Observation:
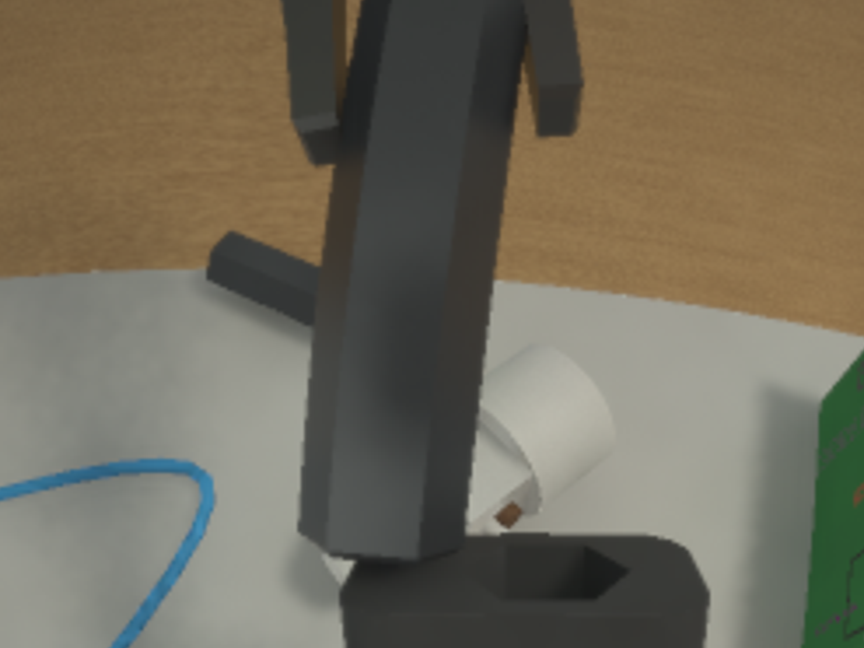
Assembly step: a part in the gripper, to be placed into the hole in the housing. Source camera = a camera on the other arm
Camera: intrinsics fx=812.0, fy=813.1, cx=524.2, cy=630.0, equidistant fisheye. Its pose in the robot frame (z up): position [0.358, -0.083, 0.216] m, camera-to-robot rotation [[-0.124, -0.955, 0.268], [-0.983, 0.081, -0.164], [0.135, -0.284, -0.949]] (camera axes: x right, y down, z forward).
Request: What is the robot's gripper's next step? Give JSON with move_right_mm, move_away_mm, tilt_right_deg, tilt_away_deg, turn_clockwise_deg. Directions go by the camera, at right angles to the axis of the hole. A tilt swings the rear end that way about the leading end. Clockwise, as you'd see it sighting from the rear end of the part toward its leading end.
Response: {"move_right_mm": 21.2, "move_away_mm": -2.3, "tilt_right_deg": -8, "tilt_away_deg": -8, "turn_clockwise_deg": 3}

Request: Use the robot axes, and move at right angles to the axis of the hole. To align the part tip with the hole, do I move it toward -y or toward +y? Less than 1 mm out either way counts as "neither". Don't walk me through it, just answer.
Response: -y

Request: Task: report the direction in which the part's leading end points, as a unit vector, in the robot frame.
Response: [-0.81, 0.15, -0.57]

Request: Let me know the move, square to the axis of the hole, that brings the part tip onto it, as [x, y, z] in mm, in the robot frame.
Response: [-3.0, -20.8, 3.3]

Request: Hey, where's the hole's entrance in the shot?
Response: [546, 570]

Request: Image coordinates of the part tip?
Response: [379, 547]

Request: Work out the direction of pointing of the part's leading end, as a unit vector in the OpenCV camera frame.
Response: [-0.12, 0.95, 0.30]

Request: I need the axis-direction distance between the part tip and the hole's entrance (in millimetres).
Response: 3.0

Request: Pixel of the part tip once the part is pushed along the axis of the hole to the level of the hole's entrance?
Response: [380, 569]

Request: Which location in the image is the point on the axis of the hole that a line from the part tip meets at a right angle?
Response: [546, 548]
